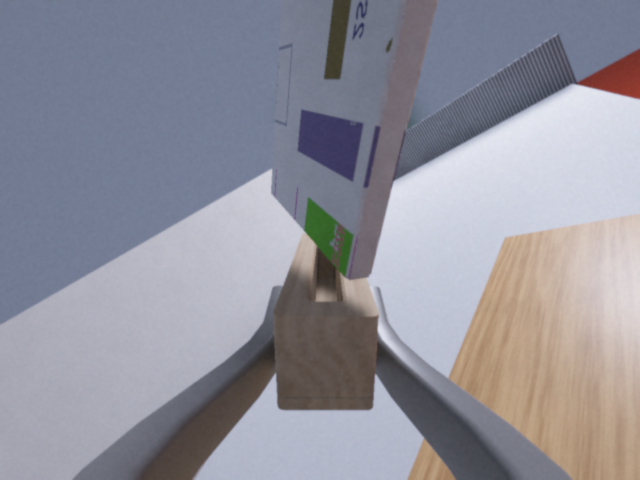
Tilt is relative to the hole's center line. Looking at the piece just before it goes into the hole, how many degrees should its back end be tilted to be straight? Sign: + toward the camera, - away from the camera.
-11°
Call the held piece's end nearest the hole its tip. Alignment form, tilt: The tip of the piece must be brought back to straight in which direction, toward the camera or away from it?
The tip must be brought back 11° toward the camera.
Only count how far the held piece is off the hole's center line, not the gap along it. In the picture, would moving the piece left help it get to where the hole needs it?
No
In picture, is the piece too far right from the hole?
No
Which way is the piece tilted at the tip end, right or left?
Left
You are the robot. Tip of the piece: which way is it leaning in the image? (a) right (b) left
b
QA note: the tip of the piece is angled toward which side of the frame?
Left
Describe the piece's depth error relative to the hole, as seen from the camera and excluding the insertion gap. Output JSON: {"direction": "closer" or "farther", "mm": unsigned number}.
{"direction": "closer", "mm": 5.8}
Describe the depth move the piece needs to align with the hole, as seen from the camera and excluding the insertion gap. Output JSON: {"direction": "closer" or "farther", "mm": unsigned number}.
{"direction": "farther", "mm": 5.8}
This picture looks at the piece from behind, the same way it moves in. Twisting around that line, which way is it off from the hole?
Counterclockwise.
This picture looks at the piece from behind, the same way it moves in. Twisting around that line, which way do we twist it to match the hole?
Clockwise.
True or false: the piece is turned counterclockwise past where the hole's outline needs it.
True
